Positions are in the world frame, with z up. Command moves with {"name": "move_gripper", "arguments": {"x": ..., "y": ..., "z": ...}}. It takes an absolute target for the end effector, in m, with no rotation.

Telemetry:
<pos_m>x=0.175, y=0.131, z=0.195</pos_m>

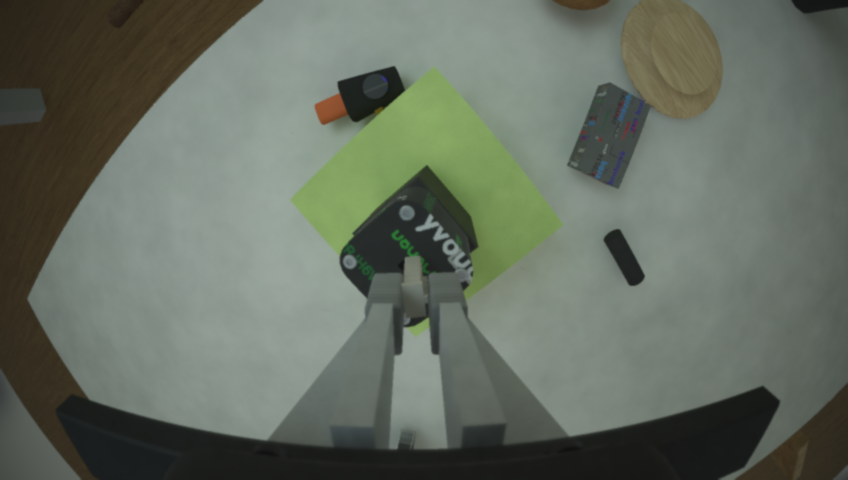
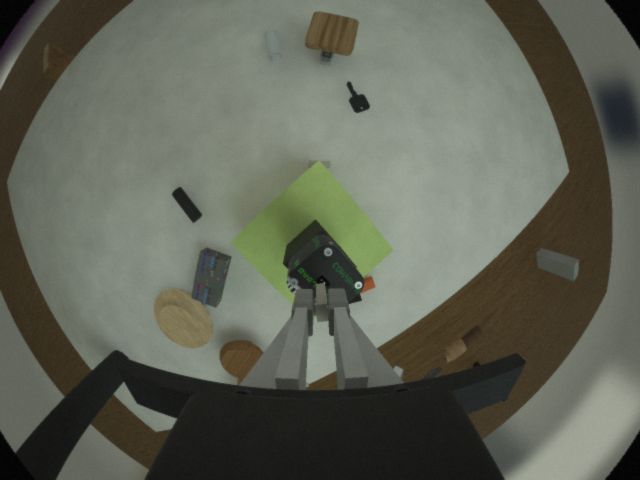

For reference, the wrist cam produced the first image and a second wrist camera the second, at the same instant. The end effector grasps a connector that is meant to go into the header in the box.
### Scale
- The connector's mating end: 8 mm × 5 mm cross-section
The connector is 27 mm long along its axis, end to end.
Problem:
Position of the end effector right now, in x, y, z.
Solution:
x=0.175, y=0.131, z=0.195
